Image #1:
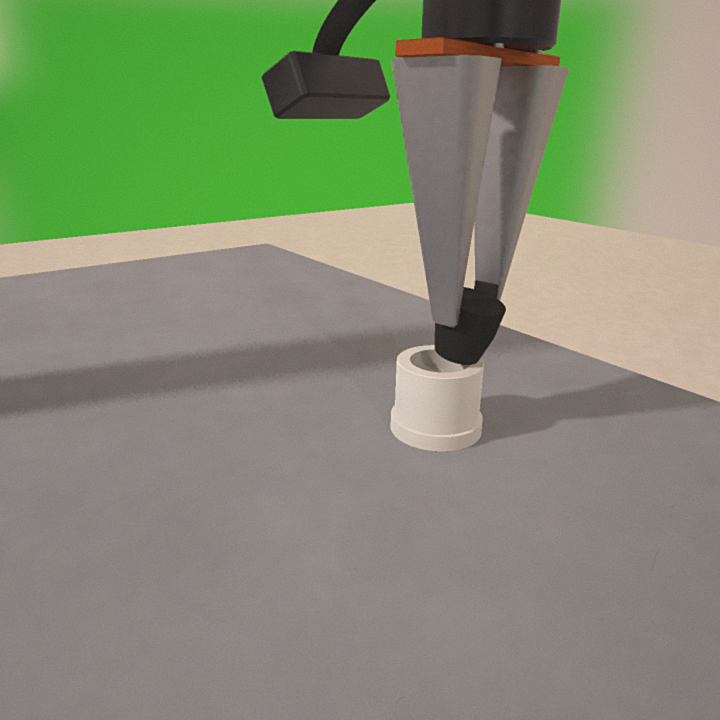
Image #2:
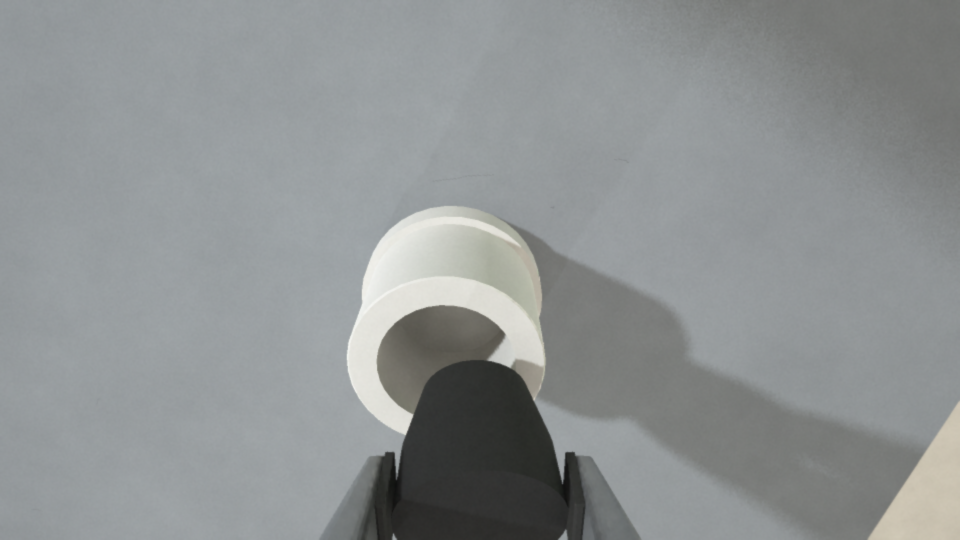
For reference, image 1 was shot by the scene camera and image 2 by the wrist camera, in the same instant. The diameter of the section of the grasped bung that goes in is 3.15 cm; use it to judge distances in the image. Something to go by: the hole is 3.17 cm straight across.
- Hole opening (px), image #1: [440, 360]
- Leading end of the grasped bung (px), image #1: [456, 353]
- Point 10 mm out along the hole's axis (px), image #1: [441, 342]
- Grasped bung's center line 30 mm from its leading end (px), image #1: [473, 301]
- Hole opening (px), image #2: [446, 366]
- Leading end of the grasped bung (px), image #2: [475, 397]
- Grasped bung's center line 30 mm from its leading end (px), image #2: [480, 520]
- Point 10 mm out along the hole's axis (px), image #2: [444, 393]
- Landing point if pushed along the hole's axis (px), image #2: [475, 387]
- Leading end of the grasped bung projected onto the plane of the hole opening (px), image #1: [456, 359]
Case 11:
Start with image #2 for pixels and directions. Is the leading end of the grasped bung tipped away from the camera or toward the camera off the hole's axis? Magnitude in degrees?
Toward, 12°
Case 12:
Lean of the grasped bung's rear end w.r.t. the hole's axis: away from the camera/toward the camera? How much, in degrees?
Away, 12°
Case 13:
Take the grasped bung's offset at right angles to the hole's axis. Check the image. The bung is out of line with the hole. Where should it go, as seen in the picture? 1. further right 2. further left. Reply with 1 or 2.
2
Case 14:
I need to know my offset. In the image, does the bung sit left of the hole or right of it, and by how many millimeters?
Right of it, 7 mm
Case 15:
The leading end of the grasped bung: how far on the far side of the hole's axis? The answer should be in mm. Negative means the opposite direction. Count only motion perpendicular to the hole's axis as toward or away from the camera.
5
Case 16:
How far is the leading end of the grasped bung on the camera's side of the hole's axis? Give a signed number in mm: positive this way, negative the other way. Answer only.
-5
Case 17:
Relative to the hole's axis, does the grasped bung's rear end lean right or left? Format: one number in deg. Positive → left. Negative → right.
-3
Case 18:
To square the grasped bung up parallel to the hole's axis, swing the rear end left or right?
Left
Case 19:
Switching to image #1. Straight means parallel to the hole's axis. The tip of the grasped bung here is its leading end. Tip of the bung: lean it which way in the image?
Right
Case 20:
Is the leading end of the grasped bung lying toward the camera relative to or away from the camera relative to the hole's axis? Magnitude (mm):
Away, 3 mm
